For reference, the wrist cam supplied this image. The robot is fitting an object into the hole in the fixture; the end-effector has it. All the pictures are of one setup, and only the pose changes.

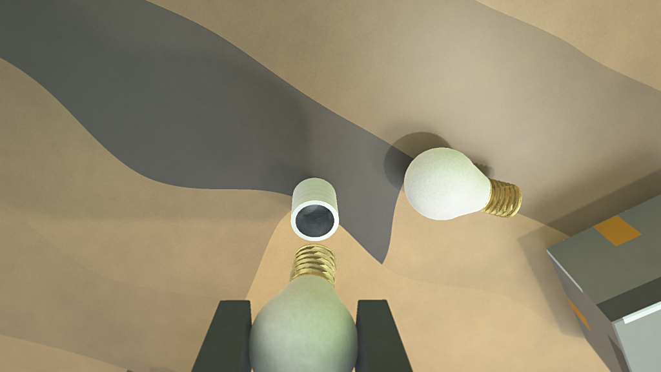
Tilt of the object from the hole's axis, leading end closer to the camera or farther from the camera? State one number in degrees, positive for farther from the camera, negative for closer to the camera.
-5
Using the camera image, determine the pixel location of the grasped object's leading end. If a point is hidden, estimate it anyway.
(315, 258)
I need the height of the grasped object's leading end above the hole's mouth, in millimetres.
26 mm

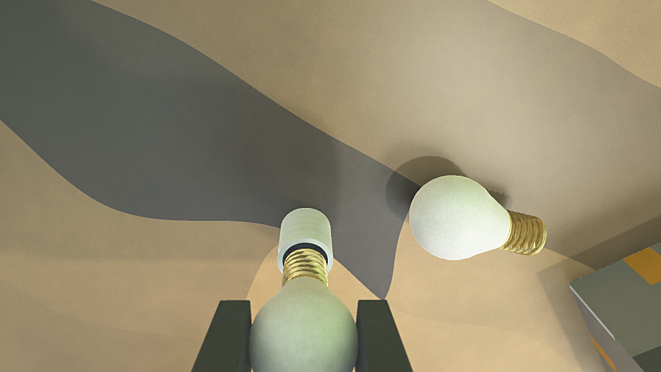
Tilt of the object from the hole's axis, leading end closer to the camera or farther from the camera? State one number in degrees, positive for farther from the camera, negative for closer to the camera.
0
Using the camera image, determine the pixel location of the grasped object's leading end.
(305, 264)
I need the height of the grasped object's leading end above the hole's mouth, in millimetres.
2 mm

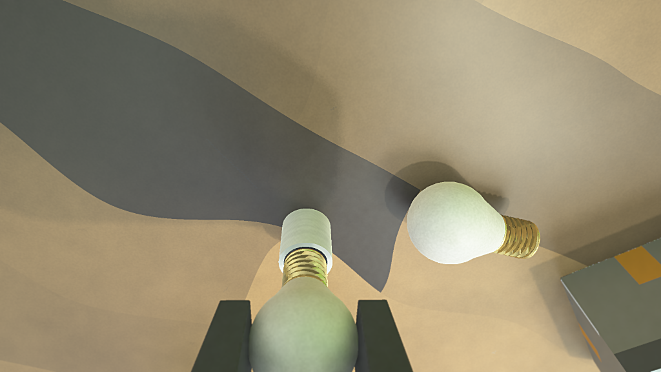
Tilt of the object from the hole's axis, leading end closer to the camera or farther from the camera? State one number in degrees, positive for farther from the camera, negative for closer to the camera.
+6
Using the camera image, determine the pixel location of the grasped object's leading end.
(305, 264)
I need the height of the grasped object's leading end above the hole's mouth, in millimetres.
5 mm

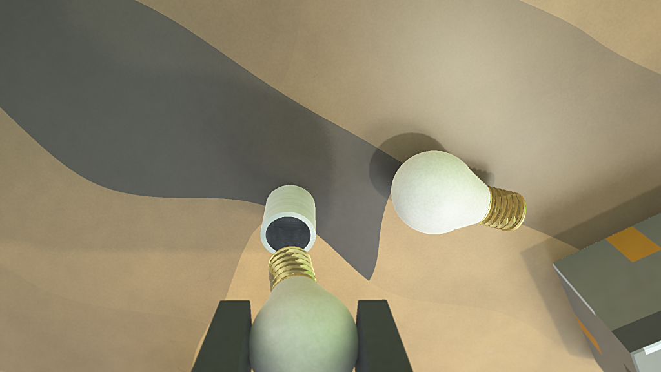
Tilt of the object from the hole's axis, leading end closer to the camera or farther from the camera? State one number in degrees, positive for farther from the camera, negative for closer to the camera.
-2
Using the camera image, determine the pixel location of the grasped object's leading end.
(289, 262)
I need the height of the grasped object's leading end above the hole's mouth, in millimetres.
8 mm

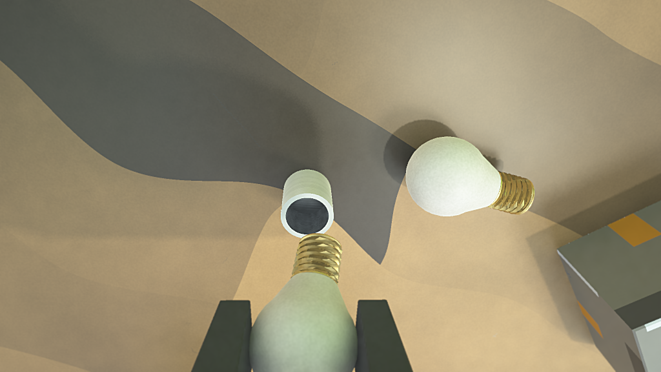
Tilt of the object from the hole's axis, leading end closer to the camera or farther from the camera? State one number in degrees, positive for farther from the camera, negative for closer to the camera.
-19
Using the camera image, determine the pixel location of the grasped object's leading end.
(320, 245)
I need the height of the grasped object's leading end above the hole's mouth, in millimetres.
16 mm
